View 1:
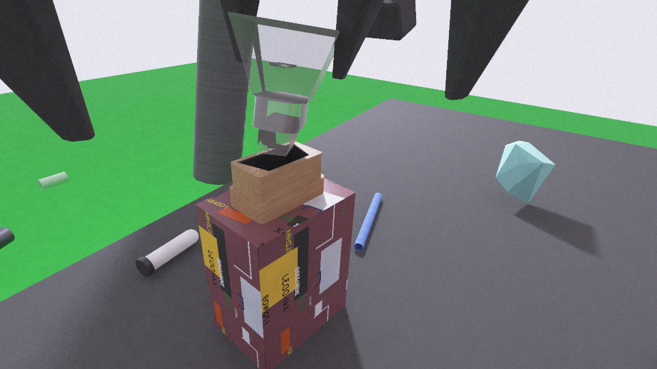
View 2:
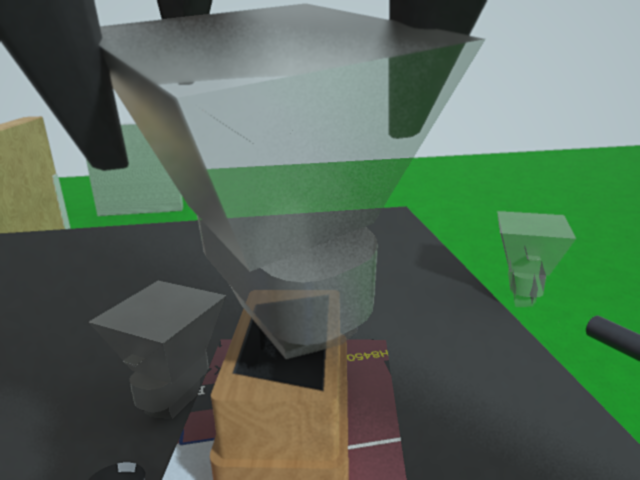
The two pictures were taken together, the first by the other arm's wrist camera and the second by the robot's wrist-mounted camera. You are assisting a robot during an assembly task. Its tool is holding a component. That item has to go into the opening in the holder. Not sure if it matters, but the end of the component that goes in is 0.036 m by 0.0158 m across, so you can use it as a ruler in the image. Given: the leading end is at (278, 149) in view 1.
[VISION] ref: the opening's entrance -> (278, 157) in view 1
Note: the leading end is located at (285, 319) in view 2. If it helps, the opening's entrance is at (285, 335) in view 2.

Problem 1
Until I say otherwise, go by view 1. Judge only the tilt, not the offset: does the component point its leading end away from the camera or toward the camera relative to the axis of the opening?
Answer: toward

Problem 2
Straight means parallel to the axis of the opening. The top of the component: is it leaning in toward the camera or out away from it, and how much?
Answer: Out away from the camera, 8.5 degrees

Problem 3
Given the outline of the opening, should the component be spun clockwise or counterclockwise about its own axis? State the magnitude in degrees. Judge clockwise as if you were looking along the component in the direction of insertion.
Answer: 36.5 degrees clockwise

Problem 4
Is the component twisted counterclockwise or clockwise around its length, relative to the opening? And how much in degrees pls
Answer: 36.5 degrees counterclockwise
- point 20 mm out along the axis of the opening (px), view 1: (277, 123)
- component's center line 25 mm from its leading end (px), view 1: (283, 105)
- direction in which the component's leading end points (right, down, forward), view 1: [-0.16, 0.93, 0.32]
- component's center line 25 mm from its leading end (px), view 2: (279, 232)
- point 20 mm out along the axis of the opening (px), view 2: (281, 260)
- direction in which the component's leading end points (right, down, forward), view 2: [0.02, 0.83, 0.55]
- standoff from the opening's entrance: 4.5 mm
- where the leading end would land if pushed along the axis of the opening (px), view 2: (286, 335)
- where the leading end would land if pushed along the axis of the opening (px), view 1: (278, 156)

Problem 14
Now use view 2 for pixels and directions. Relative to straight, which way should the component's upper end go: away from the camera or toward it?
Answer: Its upper end should go away from the camera.

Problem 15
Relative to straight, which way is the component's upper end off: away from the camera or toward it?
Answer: Its upper end is off toward the camera.
